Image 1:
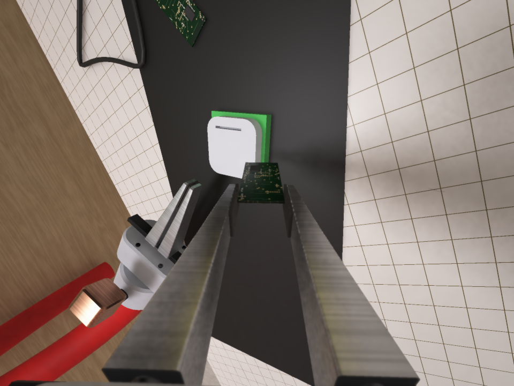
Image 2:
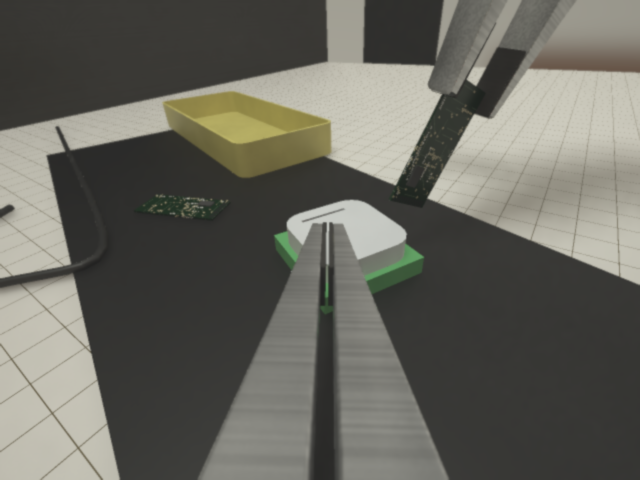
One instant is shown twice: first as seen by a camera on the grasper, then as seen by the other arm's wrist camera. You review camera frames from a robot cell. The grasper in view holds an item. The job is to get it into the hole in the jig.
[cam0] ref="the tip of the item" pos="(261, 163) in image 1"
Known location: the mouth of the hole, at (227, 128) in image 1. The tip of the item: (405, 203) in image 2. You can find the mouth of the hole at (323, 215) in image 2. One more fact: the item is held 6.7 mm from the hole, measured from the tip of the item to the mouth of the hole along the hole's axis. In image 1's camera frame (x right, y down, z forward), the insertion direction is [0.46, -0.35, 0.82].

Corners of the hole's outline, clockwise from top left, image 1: (215, 125), (241, 128), (241, 131), (215, 128)
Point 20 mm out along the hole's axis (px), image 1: (213, 130)
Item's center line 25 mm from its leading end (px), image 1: (261, 175)
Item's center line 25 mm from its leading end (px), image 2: (429, 160)
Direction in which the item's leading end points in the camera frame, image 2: [-0.38, 0.85, 0.37]
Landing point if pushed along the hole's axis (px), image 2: (404, 215)
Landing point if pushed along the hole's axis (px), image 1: (265, 161)
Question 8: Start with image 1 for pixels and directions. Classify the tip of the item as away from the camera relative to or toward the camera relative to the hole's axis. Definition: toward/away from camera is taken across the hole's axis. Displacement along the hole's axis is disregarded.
Toward
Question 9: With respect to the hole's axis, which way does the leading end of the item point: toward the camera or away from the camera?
Away
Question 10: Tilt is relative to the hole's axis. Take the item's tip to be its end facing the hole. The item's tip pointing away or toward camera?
away
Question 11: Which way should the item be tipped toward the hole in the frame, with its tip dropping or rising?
dropping
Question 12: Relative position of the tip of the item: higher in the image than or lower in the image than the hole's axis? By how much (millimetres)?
36 mm lower
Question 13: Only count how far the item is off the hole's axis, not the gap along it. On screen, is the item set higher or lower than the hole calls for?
lower
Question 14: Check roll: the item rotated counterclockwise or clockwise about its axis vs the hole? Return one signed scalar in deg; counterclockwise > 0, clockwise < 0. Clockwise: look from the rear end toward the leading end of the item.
+1
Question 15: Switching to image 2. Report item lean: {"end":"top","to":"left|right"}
{"end":"top","to":"right"}
